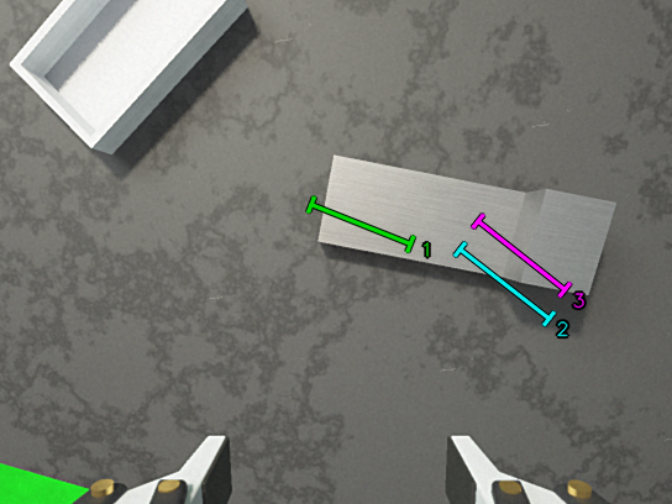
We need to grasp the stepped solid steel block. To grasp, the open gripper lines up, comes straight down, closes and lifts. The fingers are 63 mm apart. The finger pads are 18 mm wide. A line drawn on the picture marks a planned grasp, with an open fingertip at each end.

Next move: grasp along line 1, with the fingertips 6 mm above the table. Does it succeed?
No.
